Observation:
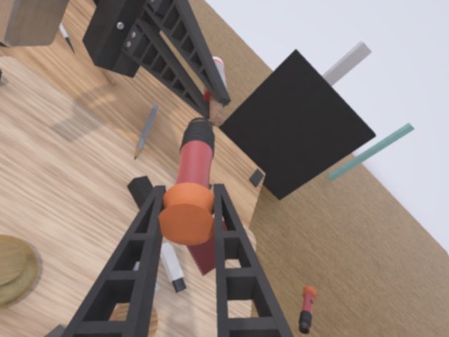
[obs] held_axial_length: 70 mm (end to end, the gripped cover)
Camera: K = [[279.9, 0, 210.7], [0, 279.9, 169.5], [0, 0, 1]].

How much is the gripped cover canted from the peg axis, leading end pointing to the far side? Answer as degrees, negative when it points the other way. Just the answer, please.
1.2

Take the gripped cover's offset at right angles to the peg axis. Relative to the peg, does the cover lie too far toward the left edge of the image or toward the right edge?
It lies too far toward the left edge.

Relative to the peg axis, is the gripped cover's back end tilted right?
no

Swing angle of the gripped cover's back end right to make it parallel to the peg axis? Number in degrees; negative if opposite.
2.5

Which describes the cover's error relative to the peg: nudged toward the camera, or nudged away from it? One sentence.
It's nudged away from the camera.

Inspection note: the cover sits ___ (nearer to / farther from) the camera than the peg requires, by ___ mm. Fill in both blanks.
Farther from, 2 mm

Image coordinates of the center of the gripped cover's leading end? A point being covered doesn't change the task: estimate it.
(200, 128)

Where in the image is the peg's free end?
(217, 120)

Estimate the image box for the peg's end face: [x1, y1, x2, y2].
[212, 116, 222, 125]

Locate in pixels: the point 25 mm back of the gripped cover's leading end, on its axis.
(196, 153)

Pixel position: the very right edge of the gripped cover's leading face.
(213, 129)

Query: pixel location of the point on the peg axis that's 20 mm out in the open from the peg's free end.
(218, 139)

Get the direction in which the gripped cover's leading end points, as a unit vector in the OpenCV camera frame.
[0.03, -0.58, 0.82]

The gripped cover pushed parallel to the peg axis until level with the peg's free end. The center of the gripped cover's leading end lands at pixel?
(200, 124)
